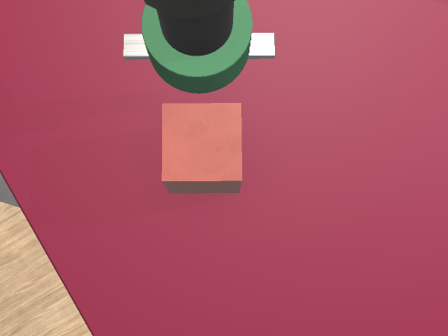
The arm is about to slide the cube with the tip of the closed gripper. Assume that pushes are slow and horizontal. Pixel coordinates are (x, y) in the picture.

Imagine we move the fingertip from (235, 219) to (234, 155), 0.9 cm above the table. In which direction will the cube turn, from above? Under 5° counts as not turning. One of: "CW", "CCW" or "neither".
CCW
